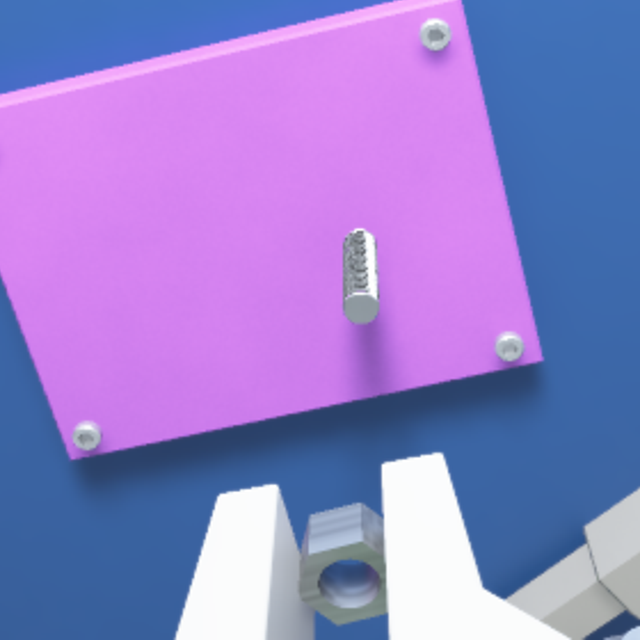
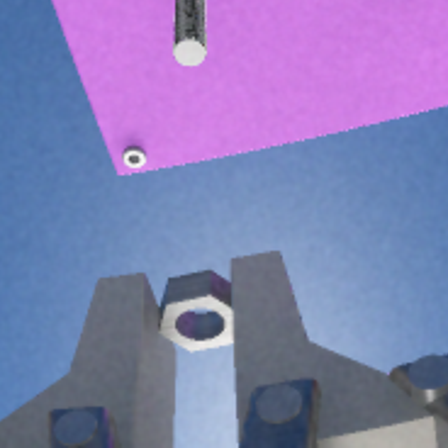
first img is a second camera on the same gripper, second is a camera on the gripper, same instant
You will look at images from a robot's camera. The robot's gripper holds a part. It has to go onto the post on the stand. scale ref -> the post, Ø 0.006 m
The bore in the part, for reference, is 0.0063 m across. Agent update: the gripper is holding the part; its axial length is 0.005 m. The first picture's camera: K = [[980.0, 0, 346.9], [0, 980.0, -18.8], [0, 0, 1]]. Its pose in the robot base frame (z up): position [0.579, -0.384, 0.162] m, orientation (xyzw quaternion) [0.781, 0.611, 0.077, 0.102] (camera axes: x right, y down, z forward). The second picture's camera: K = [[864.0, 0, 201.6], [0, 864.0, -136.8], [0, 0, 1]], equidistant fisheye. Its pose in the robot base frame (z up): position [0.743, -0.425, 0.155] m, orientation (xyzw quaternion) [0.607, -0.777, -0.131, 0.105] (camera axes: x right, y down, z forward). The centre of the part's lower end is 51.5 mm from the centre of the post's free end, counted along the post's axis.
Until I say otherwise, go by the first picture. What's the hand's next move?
Swing the part's tail end 2.3° toward the viewer, pivoting on its leading end. Move the part 1.6 mm to the right and 6.1 mm away from the viewer. Then guide it straight on.
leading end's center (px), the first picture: (349, 541)
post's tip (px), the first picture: (361, 308)
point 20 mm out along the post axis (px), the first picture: (362, 392)
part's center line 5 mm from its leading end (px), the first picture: (349, 583)
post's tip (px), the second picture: (189, 53)
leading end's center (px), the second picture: (200, 296)
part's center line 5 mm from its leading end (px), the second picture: (200, 324)
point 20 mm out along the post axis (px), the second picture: (188, 120)
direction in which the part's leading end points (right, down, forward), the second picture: [0.00, -0.29, 0.96]
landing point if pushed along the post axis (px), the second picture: (199, 81)
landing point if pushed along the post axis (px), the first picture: (350, 274)
